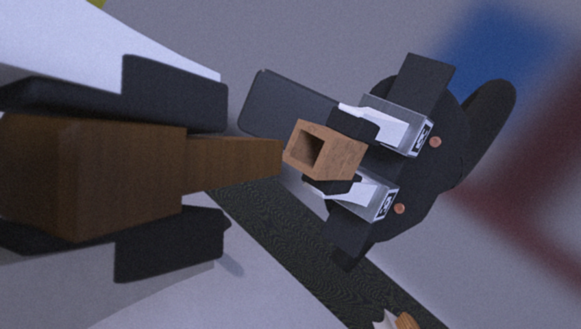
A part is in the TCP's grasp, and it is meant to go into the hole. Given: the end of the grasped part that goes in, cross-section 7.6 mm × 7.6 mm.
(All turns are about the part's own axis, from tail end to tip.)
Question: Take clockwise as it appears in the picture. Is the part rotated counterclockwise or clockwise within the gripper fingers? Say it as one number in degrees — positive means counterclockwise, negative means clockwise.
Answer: -6.6

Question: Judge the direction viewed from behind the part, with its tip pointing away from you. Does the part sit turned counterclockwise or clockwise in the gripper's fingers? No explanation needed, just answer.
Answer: Clockwise

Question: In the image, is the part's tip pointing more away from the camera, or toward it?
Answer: Away

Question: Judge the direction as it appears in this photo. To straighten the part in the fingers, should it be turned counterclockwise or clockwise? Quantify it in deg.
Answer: Counterclockwise, 6.6°

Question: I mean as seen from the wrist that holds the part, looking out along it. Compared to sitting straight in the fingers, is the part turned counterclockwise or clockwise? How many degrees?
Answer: Clockwise, 6.6°
